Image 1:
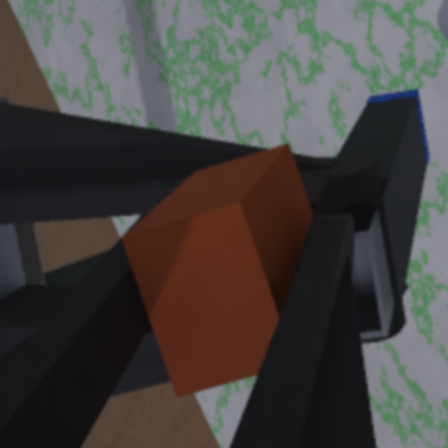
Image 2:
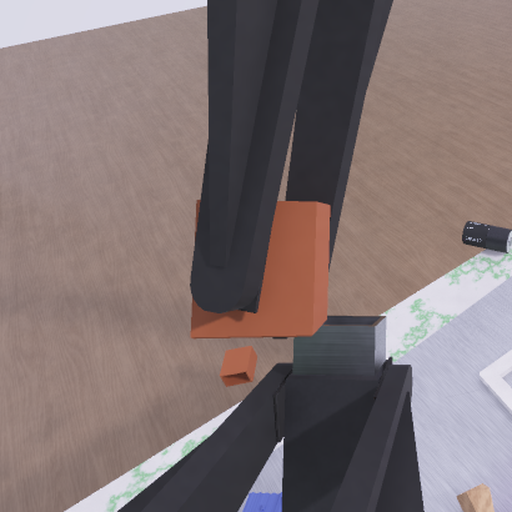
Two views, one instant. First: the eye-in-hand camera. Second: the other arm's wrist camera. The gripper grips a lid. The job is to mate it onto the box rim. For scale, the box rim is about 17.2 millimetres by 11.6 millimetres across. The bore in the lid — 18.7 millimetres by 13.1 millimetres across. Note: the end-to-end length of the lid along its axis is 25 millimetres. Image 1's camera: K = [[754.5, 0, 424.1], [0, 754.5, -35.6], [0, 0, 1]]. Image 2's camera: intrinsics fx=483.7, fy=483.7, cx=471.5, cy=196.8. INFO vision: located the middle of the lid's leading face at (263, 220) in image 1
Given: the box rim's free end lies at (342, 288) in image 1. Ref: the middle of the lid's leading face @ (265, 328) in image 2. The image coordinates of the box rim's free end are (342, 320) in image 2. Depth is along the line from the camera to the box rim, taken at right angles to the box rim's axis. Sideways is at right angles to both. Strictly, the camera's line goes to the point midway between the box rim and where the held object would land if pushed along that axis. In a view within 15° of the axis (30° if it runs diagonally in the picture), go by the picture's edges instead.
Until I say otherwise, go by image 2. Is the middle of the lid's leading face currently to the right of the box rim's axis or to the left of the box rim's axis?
Left
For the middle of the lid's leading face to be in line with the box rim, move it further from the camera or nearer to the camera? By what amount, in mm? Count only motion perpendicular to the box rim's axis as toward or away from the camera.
6 mm further
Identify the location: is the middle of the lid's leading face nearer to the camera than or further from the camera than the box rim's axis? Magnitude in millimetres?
6 mm nearer
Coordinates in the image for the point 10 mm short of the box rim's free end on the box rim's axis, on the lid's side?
(343, 275)
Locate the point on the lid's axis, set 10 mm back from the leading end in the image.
(267, 278)
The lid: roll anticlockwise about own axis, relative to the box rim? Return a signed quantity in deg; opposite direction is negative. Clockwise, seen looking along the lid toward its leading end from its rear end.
9
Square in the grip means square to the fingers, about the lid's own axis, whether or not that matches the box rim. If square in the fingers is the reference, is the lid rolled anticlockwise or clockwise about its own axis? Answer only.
Anticlockwise
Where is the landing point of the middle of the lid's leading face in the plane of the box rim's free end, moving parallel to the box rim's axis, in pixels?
(265, 329)
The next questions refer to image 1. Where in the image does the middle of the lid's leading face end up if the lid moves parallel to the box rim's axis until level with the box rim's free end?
(264, 220)
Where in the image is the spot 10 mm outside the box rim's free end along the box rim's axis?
(331, 321)
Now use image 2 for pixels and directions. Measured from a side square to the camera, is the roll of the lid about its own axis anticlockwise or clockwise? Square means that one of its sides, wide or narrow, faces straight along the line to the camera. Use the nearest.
Clockwise
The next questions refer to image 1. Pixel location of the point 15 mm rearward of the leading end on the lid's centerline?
(234, 263)
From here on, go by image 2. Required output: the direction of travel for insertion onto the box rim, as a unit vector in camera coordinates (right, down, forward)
[-0.01, 1.00, -0.06]
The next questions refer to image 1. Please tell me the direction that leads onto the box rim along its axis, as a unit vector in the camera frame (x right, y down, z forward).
[0.06, -0.06, 1.00]
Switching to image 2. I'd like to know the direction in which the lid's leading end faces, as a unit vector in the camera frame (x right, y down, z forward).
[-0.01, 1.00, -0.06]
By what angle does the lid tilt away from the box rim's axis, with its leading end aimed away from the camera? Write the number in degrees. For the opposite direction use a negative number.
0
